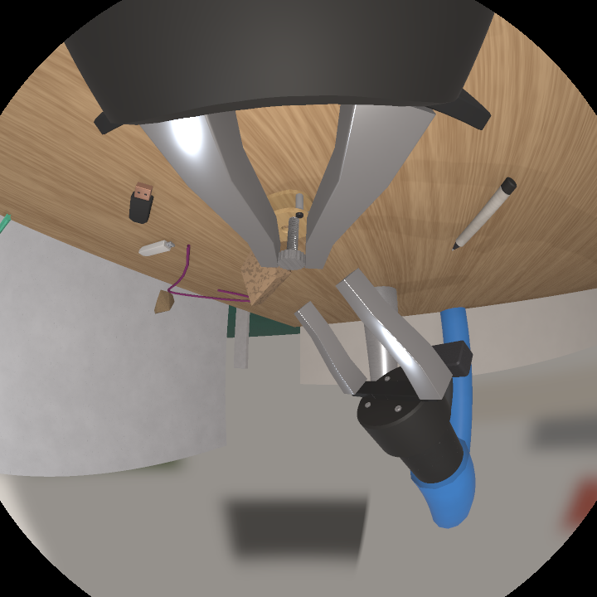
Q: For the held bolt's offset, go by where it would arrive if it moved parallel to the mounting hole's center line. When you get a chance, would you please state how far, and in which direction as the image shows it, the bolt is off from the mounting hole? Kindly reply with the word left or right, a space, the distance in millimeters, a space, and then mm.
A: right 4 mm
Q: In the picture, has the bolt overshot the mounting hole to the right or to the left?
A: It has overshot to the right.
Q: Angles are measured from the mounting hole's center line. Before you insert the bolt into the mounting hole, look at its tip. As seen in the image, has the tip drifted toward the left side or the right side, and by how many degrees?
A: The right side, 2 degrees
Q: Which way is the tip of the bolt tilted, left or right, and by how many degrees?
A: Right, 2 degrees
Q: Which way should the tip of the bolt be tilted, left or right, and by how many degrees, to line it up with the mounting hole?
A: Left, 2 degrees
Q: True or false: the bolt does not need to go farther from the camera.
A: False
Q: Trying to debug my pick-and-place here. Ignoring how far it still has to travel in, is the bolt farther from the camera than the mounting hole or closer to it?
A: Closer
